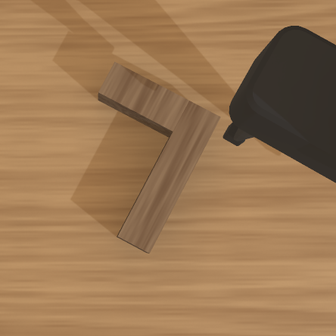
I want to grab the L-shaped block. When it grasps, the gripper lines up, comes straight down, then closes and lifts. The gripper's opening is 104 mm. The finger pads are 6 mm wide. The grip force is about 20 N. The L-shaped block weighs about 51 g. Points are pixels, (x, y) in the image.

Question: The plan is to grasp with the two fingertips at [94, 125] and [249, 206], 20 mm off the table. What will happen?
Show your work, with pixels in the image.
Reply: Way in: clear.
The fingers overlap it by 8 mm from their tips.
Width at the pads: 20 mm
Once gripped, the pads press on it head-on.
Weight: about 51 g
Center of mass: [158, 150], 13 mm horizontally from the middle of where it's gripped
The pads can hold that.
Answer: It's held firmly, and lifts cleanly.
